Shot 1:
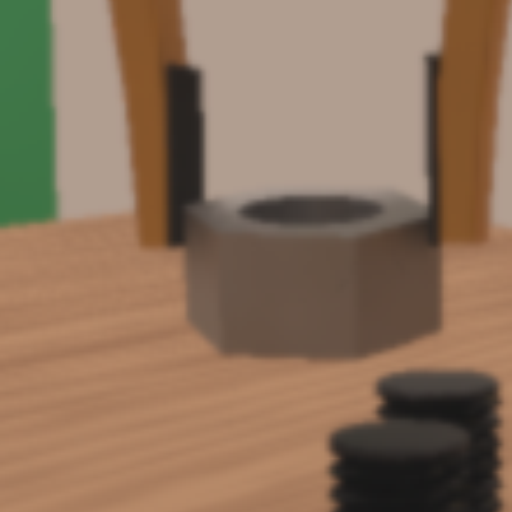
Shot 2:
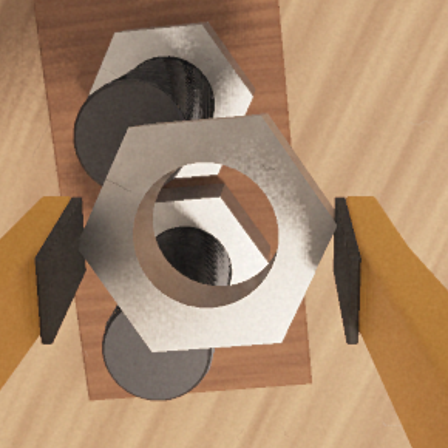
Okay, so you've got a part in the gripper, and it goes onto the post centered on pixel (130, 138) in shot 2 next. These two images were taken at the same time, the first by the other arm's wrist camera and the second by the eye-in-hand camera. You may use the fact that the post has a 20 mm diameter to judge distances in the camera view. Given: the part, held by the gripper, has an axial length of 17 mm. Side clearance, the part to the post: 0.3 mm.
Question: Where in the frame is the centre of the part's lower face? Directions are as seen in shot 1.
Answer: [312, 327]

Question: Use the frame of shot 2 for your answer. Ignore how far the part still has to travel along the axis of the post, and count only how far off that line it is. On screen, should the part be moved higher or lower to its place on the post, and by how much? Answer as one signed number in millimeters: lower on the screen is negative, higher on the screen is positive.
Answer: +11.1 mm

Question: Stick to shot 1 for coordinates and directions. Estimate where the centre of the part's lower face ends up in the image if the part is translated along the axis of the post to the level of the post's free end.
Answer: [314, 411]

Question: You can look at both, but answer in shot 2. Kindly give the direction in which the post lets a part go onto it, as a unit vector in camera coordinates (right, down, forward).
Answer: [0.03, -0.23, 0.97]

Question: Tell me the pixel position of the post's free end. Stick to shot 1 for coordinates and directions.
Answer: [399, 434]

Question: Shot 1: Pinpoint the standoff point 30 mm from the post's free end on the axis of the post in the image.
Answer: [396, 211]

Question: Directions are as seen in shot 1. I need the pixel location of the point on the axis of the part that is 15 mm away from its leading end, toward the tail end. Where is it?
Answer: [310, 223]

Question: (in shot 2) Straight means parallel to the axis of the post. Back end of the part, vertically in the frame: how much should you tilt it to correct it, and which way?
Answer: 6°, down

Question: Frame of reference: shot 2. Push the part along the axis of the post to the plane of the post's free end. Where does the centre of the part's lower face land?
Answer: [223, 205]

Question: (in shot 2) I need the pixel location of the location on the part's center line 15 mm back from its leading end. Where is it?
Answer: [207, 234]

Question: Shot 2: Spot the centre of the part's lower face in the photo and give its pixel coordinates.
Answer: [218, 221]
